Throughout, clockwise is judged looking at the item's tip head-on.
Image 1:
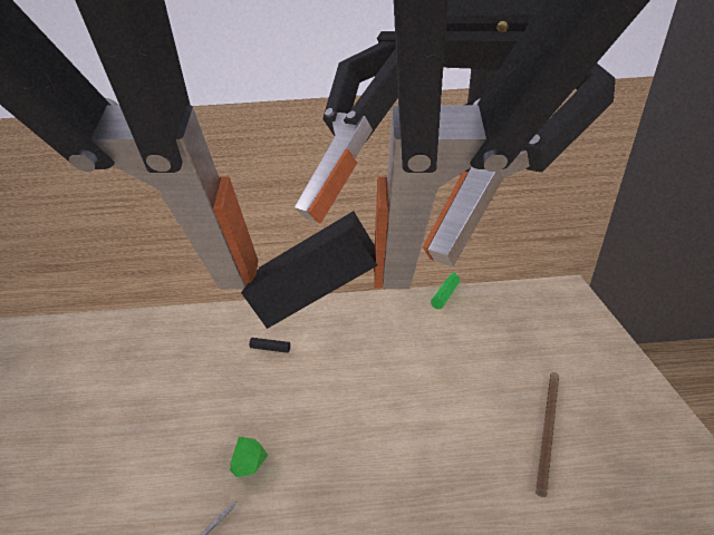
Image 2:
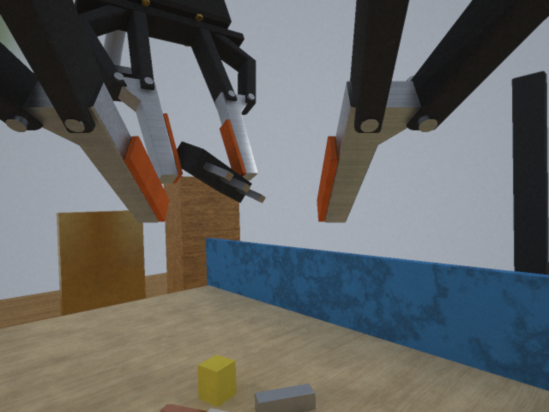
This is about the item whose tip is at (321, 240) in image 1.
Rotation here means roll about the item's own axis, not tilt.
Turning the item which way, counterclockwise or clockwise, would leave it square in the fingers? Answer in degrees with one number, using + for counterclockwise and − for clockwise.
+31

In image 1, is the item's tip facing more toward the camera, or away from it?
away
